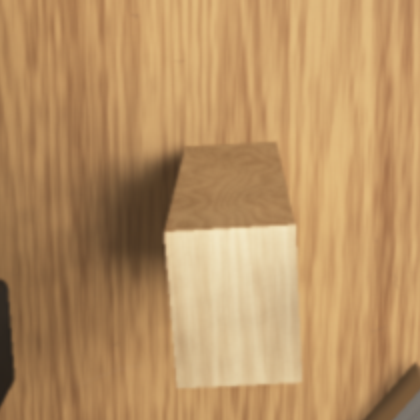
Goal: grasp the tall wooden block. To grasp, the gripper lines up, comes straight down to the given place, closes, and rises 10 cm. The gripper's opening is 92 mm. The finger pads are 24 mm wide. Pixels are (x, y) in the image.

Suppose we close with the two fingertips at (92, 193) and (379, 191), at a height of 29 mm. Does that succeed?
Yes.
